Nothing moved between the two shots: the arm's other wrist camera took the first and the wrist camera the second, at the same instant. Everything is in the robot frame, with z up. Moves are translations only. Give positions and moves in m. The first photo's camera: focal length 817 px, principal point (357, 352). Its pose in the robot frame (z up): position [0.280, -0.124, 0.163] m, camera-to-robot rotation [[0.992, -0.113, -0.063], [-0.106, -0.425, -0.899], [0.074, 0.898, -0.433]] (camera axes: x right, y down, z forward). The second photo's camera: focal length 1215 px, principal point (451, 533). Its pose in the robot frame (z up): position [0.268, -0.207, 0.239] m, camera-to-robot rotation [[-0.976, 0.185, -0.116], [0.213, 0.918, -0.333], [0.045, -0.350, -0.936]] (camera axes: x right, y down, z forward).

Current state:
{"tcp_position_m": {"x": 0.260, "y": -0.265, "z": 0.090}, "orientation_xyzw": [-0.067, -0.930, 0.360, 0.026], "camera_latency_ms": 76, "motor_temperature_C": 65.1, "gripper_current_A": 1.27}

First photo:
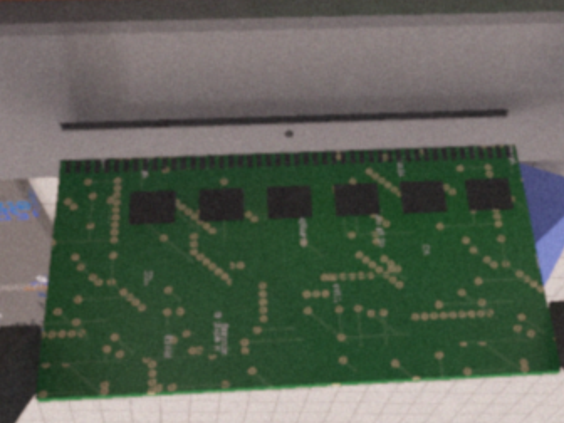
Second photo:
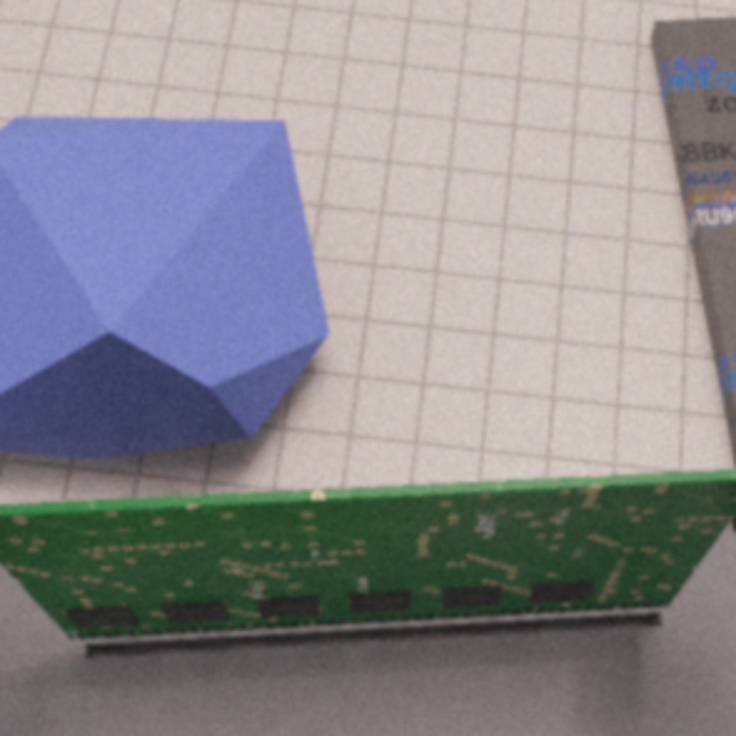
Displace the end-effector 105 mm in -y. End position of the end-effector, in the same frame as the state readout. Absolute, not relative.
{"x": 0.260, "y": -0.370, "z": 0.090}
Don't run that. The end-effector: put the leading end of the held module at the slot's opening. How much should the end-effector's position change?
{"x": 0.000, "y": 0.000, "z": -0.009}
